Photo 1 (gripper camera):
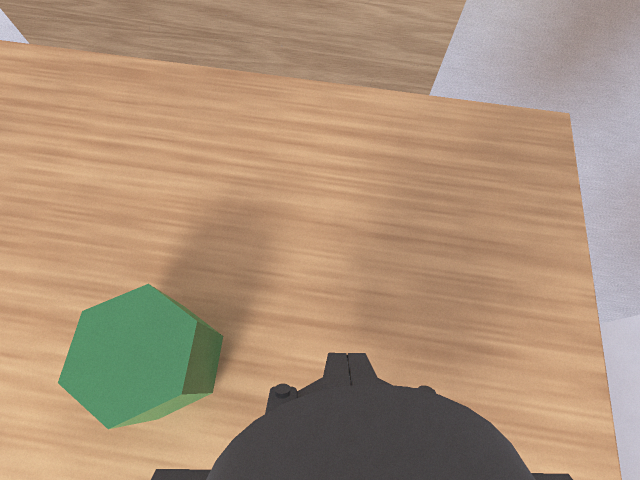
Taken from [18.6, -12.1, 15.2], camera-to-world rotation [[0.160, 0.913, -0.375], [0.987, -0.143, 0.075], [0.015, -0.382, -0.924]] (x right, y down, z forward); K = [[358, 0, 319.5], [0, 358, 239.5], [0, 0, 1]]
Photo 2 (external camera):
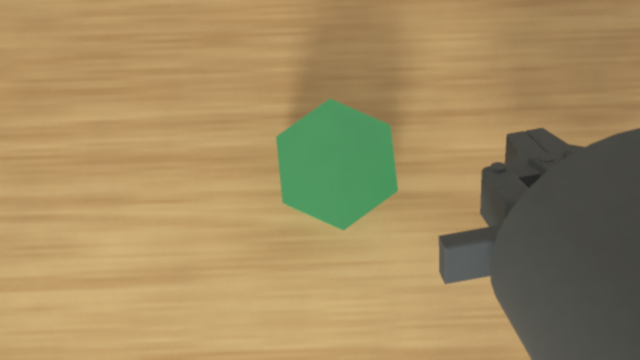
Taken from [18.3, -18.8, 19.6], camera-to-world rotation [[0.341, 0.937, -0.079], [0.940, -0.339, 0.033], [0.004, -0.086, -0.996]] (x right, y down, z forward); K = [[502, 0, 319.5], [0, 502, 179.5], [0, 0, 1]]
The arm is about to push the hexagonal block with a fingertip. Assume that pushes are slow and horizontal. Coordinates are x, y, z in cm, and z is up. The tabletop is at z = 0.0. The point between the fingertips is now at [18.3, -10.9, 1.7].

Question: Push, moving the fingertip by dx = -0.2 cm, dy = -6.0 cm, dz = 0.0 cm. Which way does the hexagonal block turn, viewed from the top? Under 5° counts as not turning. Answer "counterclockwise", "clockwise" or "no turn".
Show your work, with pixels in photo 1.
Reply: The push goes from [346, 372] to [172, 396].
In photo 1, it goes mostly left.
The center of mass is at [153, 355].
The push's line passes below the center of mass.
Pushing left, below the center of mass, turns it clockwise.
Answer: clockwise

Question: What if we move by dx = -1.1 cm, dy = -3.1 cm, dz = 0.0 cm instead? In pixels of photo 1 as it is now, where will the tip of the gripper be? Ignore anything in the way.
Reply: [256, 355]

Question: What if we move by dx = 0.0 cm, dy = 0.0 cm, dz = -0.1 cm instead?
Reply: [346, 372]
